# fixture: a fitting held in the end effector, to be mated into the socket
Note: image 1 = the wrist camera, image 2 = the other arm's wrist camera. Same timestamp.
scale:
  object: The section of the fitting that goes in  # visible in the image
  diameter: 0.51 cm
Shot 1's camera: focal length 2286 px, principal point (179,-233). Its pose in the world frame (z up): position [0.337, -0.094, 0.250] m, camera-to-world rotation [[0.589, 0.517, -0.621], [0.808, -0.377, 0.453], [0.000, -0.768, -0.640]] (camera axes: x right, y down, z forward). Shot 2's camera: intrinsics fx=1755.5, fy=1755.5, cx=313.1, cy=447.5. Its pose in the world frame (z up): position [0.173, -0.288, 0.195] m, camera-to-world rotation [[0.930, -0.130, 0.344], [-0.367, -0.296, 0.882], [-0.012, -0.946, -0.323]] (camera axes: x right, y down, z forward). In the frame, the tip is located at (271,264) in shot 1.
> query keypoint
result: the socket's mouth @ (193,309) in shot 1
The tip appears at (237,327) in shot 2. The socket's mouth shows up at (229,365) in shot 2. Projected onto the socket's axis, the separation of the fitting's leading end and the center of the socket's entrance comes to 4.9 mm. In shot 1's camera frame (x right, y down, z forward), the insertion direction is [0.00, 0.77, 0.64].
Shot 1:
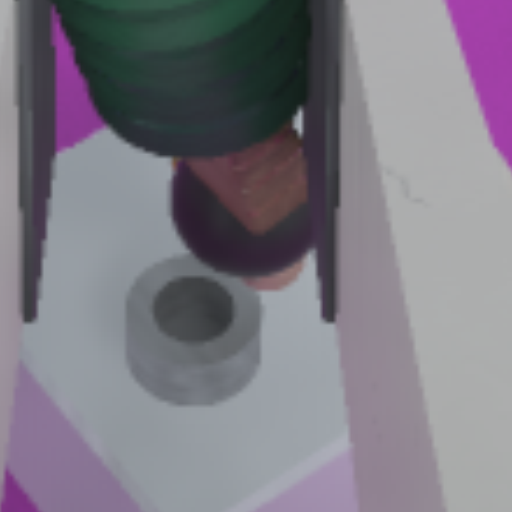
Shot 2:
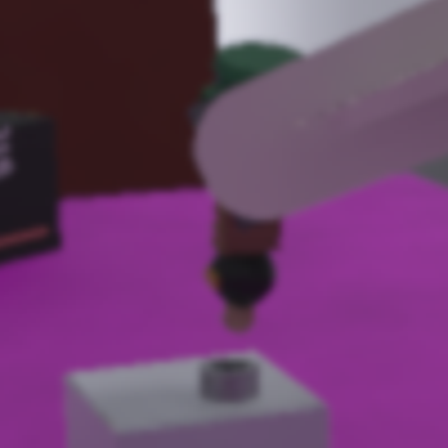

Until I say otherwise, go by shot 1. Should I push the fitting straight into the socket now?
No. Swing the fitting's upper end 10° right and 10° farther from the camera, pivoting on its tip. Shift the fitting 5.4 mm left. Then guide it straight in.
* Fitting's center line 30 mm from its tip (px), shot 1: (195,28)
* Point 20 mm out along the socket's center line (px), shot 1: (194,121)
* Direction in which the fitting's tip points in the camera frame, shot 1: [0.18, 0.64, 0.75]
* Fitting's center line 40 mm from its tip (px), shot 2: (260,88)
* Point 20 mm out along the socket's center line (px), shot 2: (225,241)
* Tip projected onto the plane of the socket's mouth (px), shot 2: (238,356)
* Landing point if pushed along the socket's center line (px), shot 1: (269,307)
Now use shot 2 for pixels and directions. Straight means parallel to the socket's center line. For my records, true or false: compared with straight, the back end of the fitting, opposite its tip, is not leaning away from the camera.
True
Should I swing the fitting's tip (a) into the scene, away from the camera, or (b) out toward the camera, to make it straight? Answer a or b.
b
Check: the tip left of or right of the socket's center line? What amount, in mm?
Right, 1.5 mm
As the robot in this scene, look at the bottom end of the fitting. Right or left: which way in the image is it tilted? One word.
left
